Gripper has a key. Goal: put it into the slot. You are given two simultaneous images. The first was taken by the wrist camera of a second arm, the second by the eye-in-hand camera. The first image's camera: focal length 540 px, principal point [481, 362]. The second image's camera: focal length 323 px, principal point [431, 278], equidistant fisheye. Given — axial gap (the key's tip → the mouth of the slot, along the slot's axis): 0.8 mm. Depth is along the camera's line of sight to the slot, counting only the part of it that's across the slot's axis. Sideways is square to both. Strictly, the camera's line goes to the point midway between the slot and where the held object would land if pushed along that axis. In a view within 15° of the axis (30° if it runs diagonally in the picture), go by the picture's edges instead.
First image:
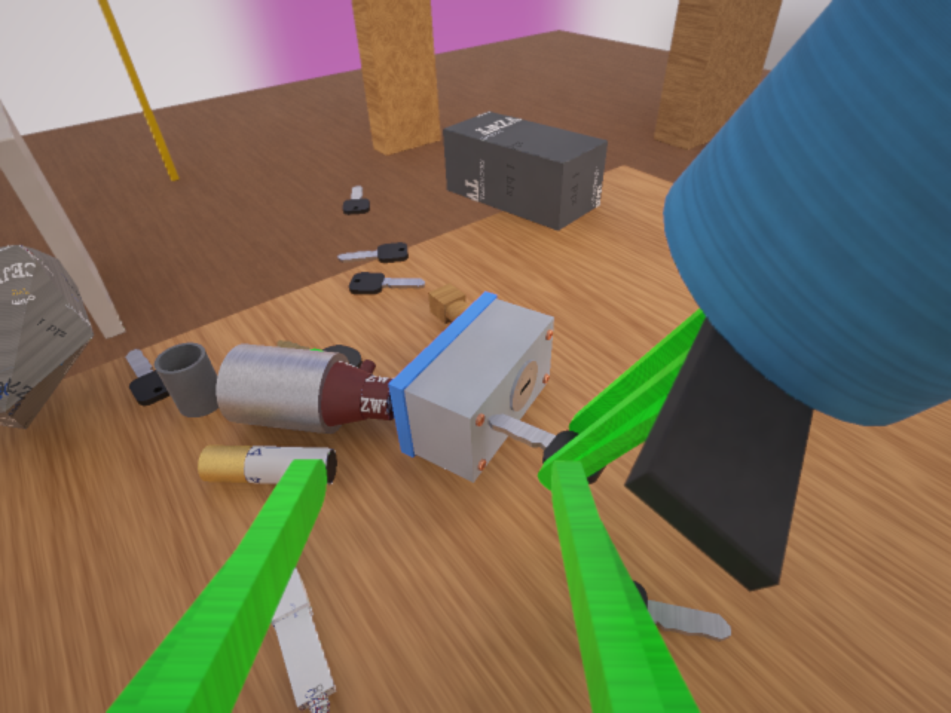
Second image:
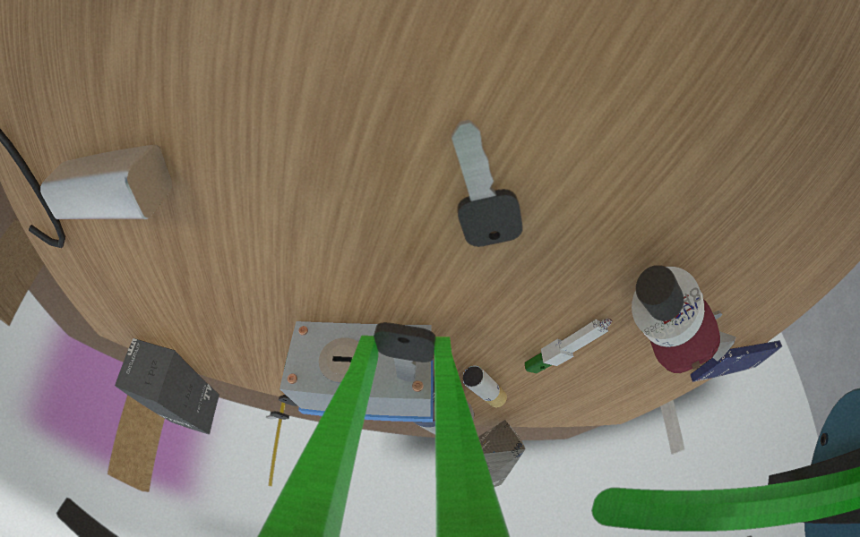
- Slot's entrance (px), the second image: [342, 359]
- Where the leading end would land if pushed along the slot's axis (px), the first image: [487, 418]
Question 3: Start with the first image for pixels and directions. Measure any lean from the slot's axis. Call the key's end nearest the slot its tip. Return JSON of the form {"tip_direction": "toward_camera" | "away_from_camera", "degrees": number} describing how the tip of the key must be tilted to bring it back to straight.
{"tip_direction": "toward_camera", "degrees": 3}
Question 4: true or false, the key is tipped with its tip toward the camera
false
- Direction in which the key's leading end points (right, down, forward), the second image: [-0.03, 0.61, 0.79]
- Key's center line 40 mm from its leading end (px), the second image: [404, 336]
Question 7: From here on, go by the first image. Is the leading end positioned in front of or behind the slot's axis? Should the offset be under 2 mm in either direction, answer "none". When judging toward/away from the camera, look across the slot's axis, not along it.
In front
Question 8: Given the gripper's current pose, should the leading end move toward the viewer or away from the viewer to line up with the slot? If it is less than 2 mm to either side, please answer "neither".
Away
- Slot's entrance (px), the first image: [525, 386]
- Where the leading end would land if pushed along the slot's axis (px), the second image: [408, 379]
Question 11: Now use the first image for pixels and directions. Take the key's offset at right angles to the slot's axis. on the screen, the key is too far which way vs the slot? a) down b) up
a
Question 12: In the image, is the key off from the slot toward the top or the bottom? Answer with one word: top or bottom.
bottom
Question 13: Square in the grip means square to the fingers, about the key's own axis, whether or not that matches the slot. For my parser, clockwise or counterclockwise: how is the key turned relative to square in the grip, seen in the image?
clockwise
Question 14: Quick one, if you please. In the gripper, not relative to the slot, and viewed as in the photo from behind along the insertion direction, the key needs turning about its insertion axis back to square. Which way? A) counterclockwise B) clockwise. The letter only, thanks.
A
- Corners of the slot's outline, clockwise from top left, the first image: [530, 377], [530, 382], [520, 395], [520, 390]
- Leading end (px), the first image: [489, 419]
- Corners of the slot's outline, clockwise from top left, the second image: [333, 355], [352, 357], [351, 362], [332, 361]
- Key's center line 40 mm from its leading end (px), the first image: [591, 462]
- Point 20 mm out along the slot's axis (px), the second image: [330, 337]
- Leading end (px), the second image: [408, 379]
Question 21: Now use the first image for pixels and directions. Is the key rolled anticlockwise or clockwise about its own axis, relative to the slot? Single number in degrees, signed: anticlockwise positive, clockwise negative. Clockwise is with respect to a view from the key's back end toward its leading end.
-8
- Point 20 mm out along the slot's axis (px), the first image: [570, 403]
